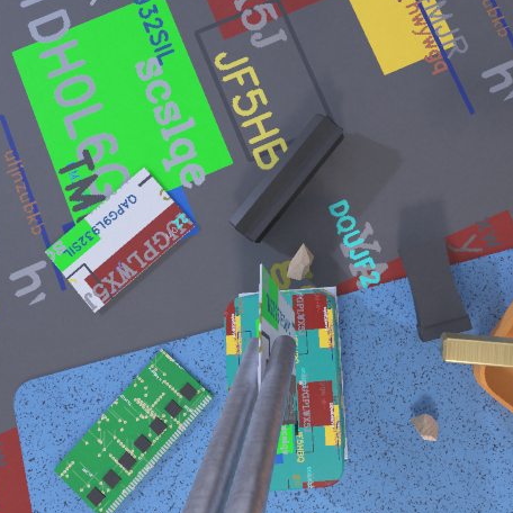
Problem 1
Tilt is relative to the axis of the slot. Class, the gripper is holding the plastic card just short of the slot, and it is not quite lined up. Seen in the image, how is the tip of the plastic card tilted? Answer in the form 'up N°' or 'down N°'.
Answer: down 17°

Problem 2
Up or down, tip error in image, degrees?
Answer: Down 17°

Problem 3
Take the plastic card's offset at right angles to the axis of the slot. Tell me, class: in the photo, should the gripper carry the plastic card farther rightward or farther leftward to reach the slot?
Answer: It should carry it farther leftward.

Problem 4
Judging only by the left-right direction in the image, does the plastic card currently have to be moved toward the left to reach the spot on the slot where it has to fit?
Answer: Yes

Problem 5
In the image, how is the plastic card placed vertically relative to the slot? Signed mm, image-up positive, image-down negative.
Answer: +12.9 mm

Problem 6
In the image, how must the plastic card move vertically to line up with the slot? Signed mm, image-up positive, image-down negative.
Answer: -12.9 mm

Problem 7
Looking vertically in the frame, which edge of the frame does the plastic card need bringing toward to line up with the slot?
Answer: The bottom edge
